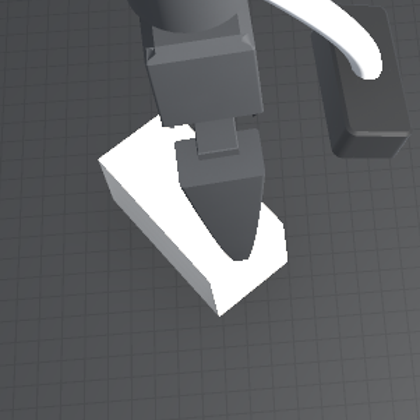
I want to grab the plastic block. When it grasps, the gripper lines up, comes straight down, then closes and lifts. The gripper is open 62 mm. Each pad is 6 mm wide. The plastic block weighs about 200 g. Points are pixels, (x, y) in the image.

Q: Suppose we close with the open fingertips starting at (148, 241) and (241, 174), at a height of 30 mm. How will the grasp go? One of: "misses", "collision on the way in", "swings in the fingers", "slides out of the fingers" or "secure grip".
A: secure grip
